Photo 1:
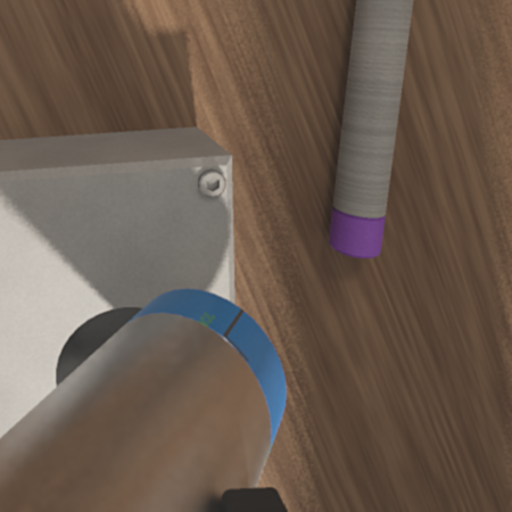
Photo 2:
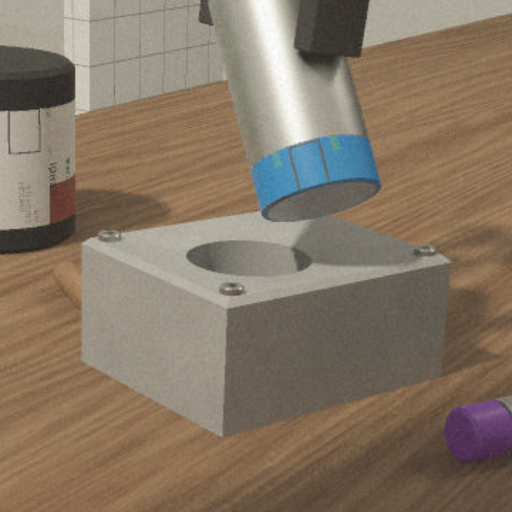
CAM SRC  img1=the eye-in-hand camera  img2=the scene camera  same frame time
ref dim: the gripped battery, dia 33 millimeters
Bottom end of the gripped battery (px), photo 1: [203, 368]
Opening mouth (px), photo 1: [127, 373]
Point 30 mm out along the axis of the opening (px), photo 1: [143, 483]
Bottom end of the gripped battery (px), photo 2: [322, 201]
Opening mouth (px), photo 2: [249, 257]
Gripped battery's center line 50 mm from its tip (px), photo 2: [276, 27]
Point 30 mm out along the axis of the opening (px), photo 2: [253, 148]
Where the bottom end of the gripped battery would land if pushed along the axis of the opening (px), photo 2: [318, 264]
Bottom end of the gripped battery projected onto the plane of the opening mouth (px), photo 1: [185, 320]

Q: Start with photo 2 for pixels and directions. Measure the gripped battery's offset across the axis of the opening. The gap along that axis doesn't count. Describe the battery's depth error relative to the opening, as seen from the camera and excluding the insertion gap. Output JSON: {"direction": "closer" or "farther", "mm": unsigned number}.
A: {"direction": "closer", "mm": 3.0}

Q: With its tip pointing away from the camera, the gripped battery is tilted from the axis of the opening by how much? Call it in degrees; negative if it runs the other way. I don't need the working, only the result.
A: -30

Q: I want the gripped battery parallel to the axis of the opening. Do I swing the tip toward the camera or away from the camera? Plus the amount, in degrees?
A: Away, 30°
